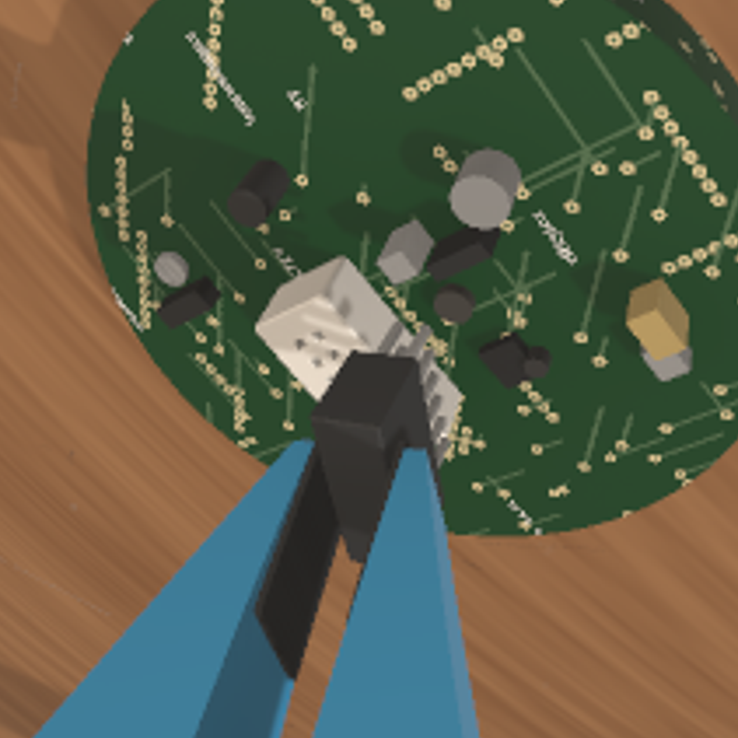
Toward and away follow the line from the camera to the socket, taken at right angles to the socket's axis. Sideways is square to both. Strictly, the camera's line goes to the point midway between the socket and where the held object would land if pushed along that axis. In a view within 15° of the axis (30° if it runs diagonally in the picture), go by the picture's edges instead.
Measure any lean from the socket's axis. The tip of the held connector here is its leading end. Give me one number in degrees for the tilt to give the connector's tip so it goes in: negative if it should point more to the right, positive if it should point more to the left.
+4.6°
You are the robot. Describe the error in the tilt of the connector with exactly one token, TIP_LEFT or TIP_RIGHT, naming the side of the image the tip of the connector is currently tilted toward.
TIP_RIGHT
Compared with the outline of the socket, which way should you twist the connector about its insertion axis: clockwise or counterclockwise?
Twist it counterclockwise.
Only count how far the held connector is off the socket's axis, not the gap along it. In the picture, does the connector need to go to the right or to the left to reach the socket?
It needs to go to the left.
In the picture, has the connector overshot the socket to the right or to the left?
It has overshot to the right.
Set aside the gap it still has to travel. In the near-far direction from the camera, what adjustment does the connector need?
Move it farther from the camera.
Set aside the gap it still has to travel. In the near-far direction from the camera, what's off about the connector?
It's too near the camera.
